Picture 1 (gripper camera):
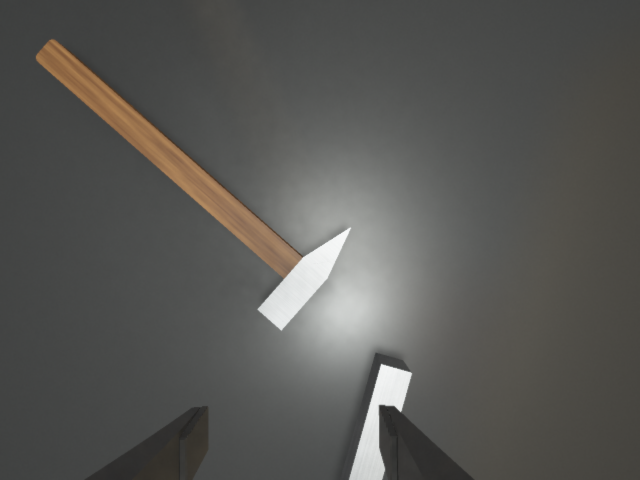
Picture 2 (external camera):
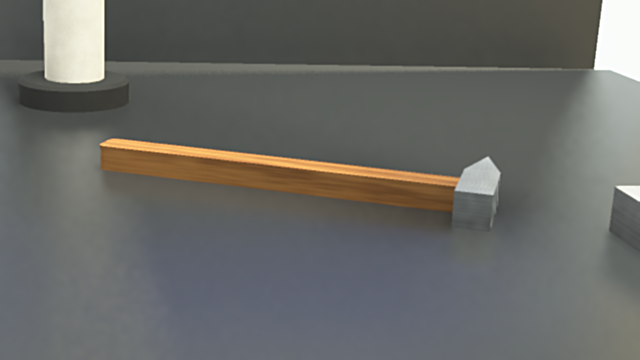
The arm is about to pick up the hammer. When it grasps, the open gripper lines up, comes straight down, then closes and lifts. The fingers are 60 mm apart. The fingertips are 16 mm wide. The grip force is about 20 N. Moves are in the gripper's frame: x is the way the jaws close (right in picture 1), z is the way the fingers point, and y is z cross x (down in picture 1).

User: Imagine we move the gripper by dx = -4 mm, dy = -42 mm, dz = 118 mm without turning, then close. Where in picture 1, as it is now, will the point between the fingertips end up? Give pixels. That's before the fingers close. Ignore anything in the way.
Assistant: (299, 275)

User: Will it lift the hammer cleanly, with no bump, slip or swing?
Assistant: No
